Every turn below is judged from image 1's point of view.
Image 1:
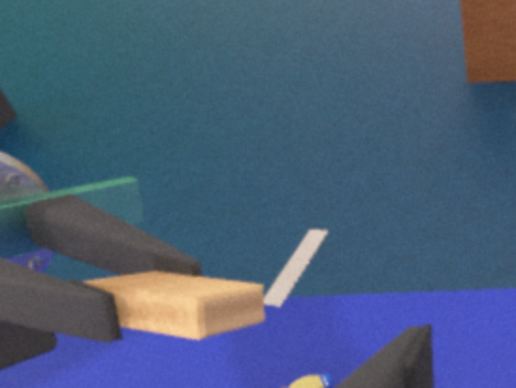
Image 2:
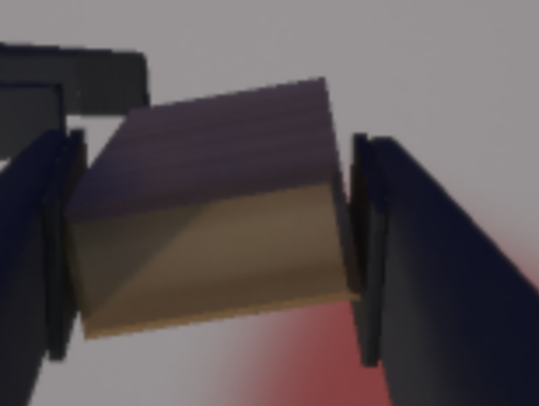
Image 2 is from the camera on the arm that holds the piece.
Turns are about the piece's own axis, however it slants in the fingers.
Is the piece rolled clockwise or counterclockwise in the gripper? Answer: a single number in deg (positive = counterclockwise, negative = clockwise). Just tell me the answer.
-11
